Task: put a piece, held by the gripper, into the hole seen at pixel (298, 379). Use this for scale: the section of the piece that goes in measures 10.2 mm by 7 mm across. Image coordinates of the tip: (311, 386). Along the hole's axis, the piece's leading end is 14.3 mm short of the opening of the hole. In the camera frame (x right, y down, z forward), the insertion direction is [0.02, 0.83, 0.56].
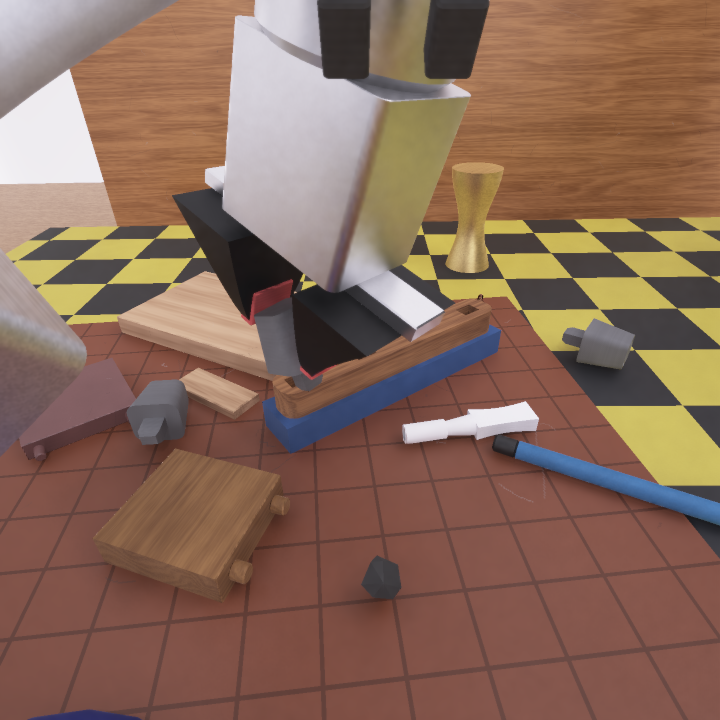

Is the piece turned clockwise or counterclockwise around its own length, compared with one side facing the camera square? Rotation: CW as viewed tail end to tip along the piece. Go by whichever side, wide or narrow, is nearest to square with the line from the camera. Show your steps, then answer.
Across its tip, its midline runs from (305, 390) to (317, 381)
Square to the camera, that would run from (303, 389) to (319, 383)
So it's rolled about 33° counterclockwise
Answer: counterclockwise
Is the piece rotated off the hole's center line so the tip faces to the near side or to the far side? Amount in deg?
near side, 13°
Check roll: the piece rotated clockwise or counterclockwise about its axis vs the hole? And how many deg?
counterclockwise, 13°
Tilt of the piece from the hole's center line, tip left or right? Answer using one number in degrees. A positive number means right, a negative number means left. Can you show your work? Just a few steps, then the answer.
Tip at (311, 386)
30 mm back along its center line: (286, 322)
If it were straight, that would be at (305, 325)
The difference has a component of 18.7 px left
At about 2.52 px/mm, that's 18.7 / 2.52 = 7.4 mm
Its tail end leans asin(7.4 / 30) = 14° that way, so its tip points right
Answer: 14
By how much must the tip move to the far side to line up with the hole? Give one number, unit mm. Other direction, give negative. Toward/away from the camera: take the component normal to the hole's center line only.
26.4
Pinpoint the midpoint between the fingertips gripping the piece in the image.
(293, 338)
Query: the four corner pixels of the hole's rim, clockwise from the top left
(283, 379), (304, 371), (313, 379), (292, 387)
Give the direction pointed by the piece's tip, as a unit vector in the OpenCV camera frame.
[0.30, 0.87, 0.39]
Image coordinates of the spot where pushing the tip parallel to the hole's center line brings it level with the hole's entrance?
(313, 412)
